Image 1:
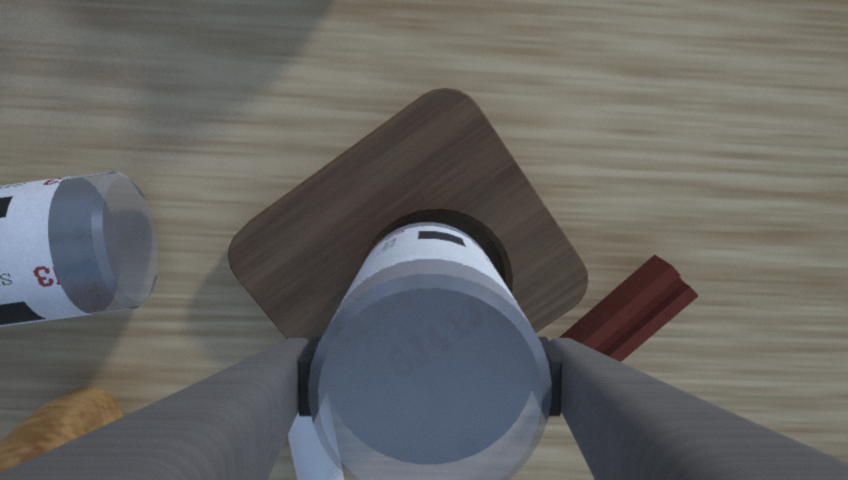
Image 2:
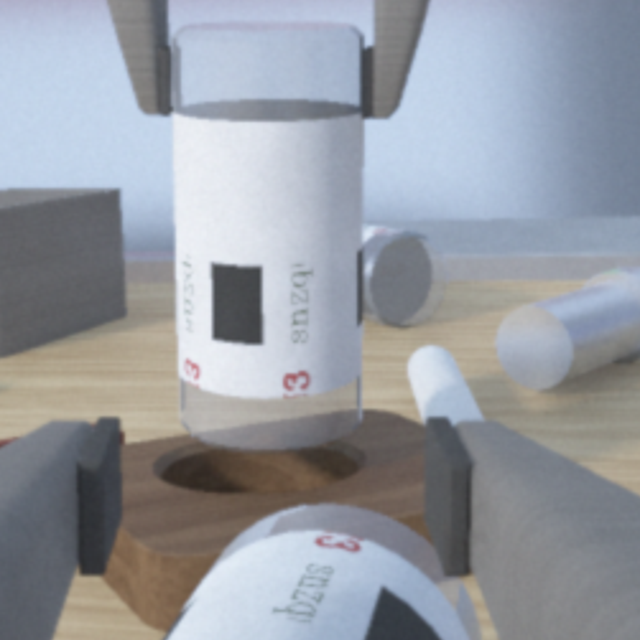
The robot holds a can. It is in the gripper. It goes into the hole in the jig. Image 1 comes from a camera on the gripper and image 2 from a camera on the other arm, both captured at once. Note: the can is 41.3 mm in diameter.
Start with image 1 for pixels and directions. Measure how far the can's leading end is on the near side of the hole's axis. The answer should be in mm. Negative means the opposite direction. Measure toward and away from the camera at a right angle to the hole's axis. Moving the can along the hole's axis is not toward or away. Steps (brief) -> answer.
Image 1: leading end at [427, 288], hole at [436, 284]
Image 2: leading end at [270, 423], hole at [259, 461]
Let g be the gap along the axis, d the offset away from image 1's camera, and s the offset to the right in image 1
s ≈ -3.0 mm
In image 1 it looks 0.6 mm out along the axis: 0.31 g + 0.95 d + 0.02 s = 0.6
In image 2 it looks 8.4 mm out along the axis: 0.96 g + 0.27 d = 8.4
Solving: g = 9.4 mm, d = -2.4 mm
Answer: 2.4

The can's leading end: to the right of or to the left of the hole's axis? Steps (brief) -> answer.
Leading end at [427, 288], hole at [436, 284]
Gap along the axis ≈ 9.5 mm
Pushed straight in, it lands at [425, 279]
Its miss has a component of 9.3 px left
Scale that way ≈ 3.13 px/mm
Offset = 9.3 / 3.13 = 3.0 mm
Answer: Left

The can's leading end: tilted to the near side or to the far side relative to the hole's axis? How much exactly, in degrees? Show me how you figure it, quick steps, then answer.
If it were straight, the can would be seen about 18° from end-on
It's seen about 12° from end-on
Its tail end leans 18 - 12 = 6° to the near side, so its leading end points to the far side
Answer: 6° to the far side

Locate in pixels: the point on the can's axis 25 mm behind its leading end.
[427, 307]

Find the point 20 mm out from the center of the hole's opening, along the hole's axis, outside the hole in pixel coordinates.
[441, 305]

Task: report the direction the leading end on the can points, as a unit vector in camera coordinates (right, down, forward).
[0.00, -0.13, 0.99]

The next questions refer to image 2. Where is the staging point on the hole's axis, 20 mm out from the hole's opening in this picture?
[255, 376]

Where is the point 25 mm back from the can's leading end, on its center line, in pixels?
[270, 318]

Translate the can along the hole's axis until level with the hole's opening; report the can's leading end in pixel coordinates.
[272, 463]
